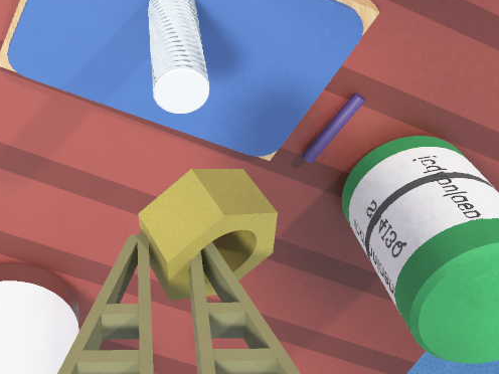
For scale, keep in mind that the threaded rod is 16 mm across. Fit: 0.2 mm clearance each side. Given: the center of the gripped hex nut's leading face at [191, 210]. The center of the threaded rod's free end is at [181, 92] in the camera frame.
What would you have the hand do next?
Swing the gripped hex nut's back end 23.7 degrees left and 9.7 degrees towards the camera, pivoting on its leading end. Move the gripped hex nut 0.8 mm right and 1.2 mm towards the camera. Then guide it straight on.
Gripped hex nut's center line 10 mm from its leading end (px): [214, 244]
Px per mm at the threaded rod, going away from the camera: 3.0
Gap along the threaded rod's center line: 43.3 mm
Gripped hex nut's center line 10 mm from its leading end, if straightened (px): [195, 244]
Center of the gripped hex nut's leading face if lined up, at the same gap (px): [194, 206]
